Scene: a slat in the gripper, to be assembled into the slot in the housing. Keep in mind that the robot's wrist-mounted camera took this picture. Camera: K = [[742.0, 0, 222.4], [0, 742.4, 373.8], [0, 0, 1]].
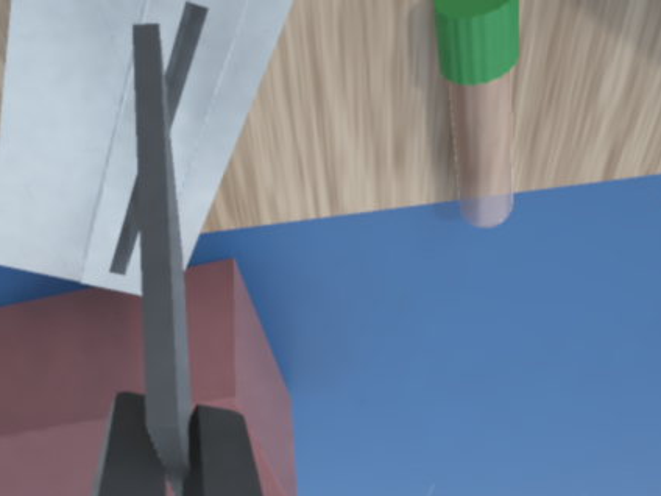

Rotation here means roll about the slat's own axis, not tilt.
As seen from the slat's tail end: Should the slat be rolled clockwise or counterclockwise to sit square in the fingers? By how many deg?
clockwise, 17°
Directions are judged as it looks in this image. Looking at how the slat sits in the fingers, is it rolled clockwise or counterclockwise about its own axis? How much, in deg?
counterclockwise, 17°
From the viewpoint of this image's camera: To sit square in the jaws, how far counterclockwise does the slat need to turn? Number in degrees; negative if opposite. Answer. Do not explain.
-17
